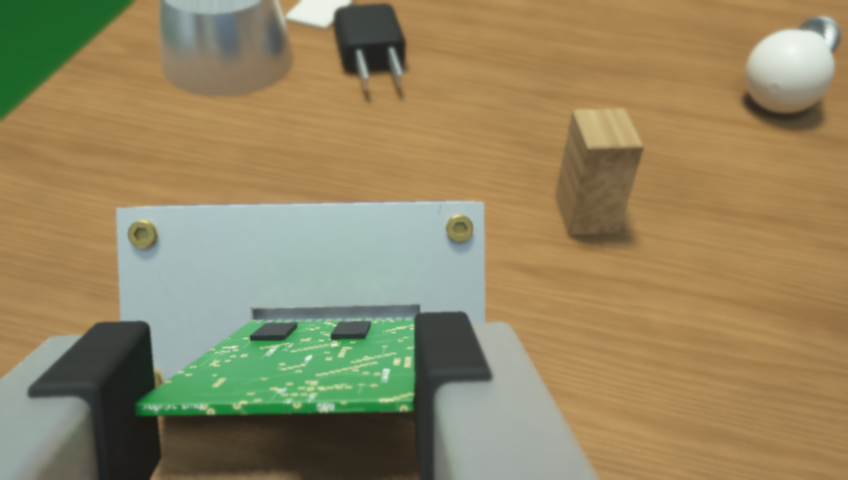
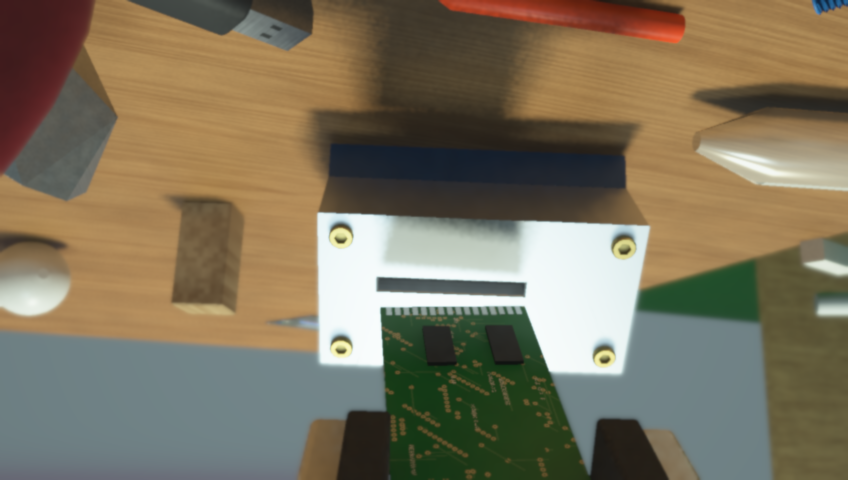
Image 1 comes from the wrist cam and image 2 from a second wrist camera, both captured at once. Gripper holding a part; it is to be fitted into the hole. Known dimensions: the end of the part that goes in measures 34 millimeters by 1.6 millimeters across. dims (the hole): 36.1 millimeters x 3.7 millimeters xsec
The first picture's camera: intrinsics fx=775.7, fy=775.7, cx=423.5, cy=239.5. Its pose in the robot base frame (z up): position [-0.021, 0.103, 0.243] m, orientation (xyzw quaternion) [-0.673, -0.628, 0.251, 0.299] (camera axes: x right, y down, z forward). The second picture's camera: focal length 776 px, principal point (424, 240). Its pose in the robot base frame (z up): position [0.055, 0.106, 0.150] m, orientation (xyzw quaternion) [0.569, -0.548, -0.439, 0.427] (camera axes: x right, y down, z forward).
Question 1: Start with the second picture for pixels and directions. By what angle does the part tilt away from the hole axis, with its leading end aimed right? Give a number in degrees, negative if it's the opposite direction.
-5
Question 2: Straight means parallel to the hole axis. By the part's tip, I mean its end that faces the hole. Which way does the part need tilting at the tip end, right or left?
Right
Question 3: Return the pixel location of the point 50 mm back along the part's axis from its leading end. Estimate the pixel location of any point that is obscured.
(485, 458)
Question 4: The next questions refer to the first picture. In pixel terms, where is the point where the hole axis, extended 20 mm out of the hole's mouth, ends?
(333, 331)
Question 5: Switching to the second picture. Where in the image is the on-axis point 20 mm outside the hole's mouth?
(454, 331)
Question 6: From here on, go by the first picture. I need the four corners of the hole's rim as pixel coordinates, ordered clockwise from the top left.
(252, 309), (420, 304), (420, 321), (252, 326)
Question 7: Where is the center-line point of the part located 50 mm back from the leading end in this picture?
(292, 381)
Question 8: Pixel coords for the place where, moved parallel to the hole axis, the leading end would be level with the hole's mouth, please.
(337, 314)
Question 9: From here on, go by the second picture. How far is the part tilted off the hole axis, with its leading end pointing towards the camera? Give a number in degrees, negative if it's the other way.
1
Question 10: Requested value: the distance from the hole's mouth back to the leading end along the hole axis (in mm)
10 mm
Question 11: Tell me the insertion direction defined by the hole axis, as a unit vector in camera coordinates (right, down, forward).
[0.00, -0.44, 0.90]
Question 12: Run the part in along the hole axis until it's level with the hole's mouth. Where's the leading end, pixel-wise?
(451, 287)
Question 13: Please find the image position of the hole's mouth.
(451, 286)
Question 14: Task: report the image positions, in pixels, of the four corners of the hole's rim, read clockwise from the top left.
(377, 277), (525, 283), (524, 296), (377, 290)
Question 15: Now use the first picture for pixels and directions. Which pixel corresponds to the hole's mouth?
(337, 315)
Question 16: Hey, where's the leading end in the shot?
(335, 322)
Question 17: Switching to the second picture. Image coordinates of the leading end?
(452, 308)
